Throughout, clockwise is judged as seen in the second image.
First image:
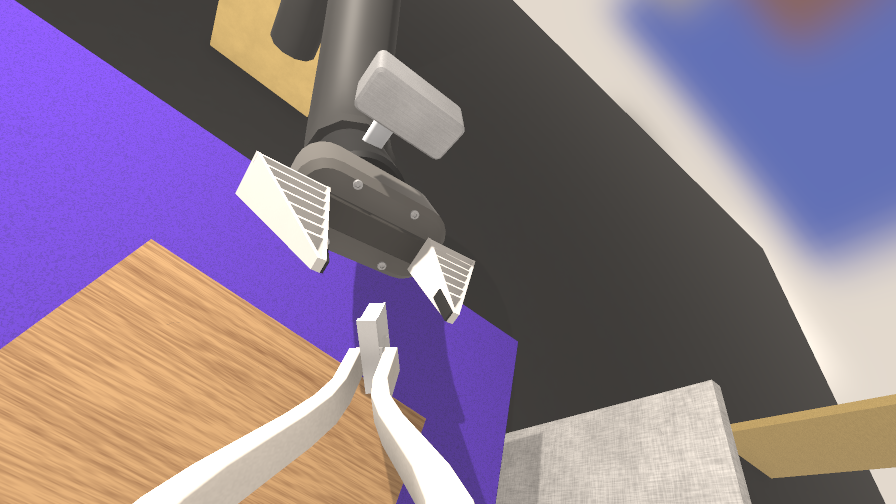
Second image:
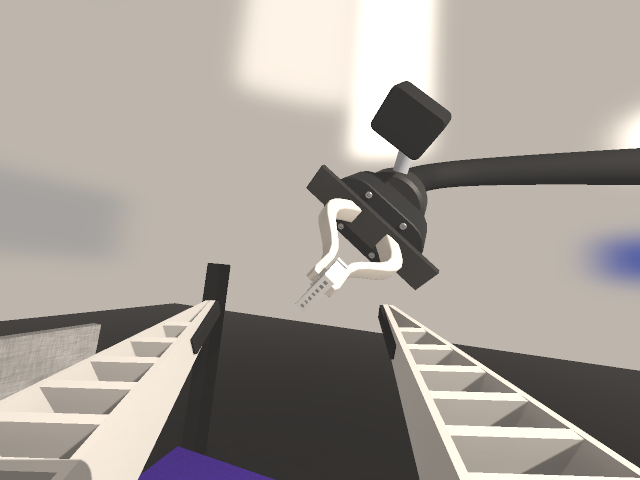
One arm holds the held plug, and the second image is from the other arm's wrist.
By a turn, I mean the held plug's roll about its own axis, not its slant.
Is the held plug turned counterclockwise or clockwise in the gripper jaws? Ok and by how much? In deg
0°
